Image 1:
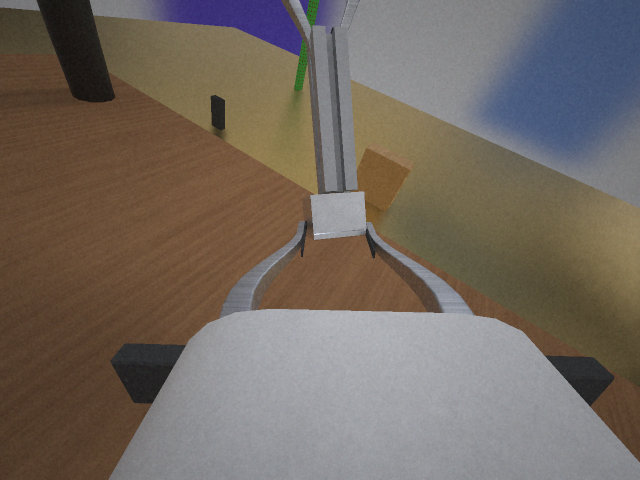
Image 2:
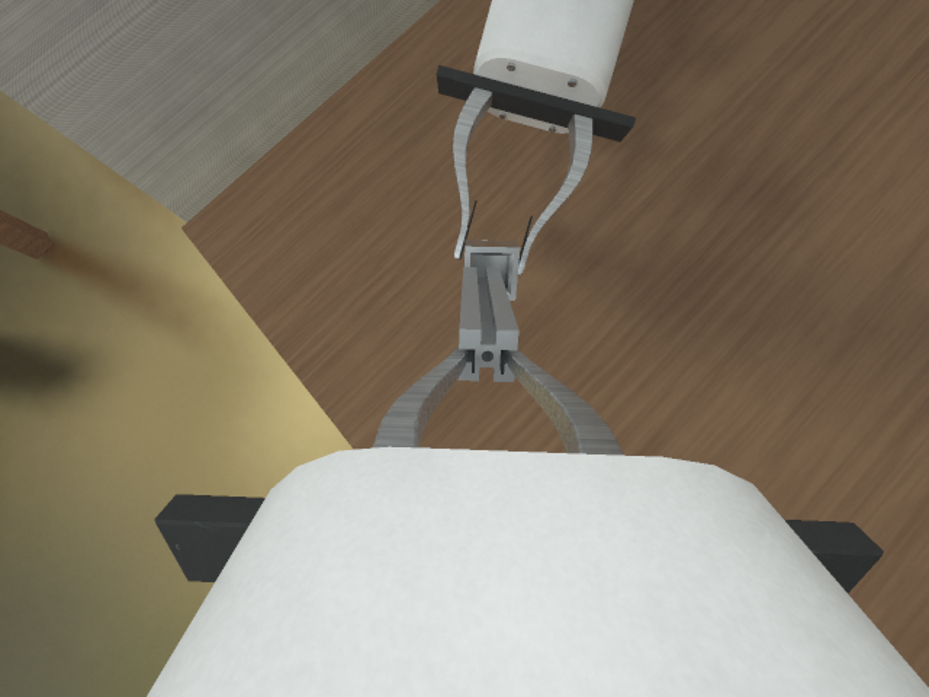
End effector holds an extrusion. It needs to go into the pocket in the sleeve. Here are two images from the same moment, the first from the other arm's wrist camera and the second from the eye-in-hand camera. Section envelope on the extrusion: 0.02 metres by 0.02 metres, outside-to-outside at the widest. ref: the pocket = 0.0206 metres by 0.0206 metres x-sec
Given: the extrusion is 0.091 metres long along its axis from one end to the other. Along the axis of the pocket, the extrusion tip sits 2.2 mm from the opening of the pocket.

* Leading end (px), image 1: x=337, y=192
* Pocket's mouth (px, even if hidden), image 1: x=330, y=195
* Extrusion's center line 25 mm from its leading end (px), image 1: x=334, y=151
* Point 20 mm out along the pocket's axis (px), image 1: x=328, y=161
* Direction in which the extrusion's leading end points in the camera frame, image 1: [0.08, 0.99, 0.09]
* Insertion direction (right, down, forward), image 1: [0.08, 0.99, 0.10]
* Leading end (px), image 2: x=480, y=284
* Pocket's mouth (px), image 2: x=491, y=274
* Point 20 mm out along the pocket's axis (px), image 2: x=493, y=283
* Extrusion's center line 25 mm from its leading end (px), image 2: x=481, y=298
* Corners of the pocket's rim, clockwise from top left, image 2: x=473, y=255, x=510, y=256, x=507, y=292, x=472, y=291
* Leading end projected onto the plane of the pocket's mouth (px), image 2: x=480, y=283
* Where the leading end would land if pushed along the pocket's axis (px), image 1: x=337, y=195
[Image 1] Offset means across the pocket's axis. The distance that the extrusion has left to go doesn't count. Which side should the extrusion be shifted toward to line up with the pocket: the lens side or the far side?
the lens side
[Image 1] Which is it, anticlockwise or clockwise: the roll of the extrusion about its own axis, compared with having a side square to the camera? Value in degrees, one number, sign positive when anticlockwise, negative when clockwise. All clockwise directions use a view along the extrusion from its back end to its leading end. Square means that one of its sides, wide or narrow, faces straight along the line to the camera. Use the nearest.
17
